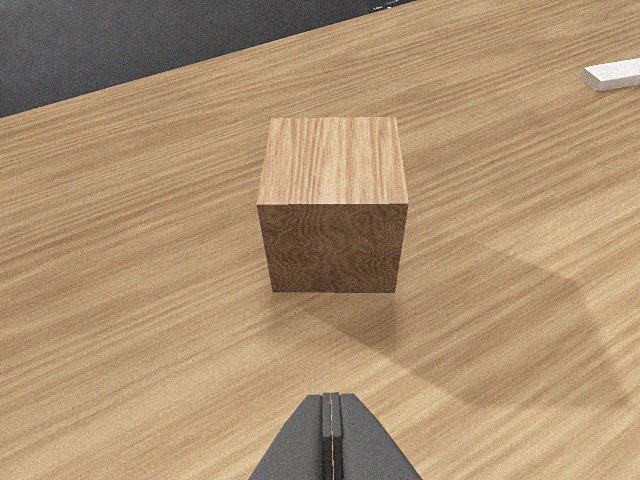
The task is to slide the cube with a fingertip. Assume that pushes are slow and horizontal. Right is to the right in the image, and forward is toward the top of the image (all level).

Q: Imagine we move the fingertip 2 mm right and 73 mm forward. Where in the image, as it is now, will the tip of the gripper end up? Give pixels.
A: (332, 238)

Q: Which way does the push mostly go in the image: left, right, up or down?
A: up

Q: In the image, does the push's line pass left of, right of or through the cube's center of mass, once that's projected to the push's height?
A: Through it

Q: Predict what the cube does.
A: It slides along with almost no turn.

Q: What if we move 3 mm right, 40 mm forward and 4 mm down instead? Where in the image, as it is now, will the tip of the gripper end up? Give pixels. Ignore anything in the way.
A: (338, 310)
